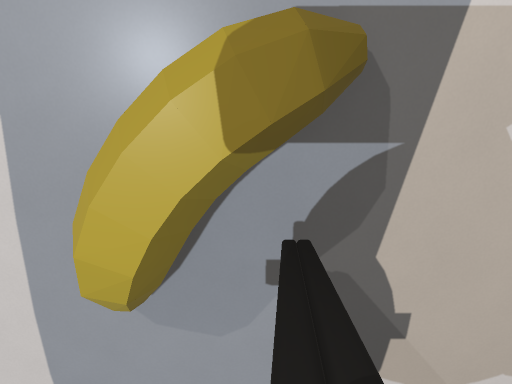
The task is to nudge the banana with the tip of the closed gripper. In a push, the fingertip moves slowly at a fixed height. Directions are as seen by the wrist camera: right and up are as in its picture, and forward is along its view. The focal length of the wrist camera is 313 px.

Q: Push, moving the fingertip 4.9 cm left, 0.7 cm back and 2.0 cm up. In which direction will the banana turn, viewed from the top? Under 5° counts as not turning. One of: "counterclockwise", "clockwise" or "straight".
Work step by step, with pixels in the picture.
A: The push goes from (294, 261) to (107, 188).
In the picture, it goes mostly left.
The center of mass is at (182, 169).
The push's line passes below the center of mass.
Pushing left, below the center of mass, turns it clockwise.
Answer: clockwise
